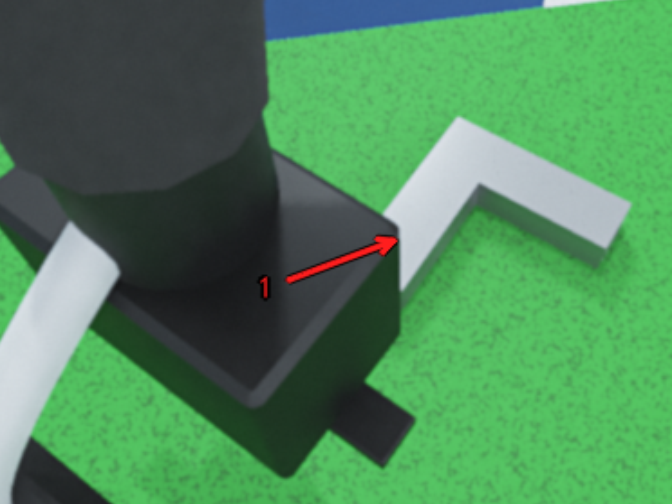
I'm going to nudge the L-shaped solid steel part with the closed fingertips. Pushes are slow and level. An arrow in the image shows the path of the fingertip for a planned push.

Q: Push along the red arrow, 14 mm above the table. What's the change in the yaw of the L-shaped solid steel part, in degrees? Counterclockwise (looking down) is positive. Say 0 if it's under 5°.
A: 14
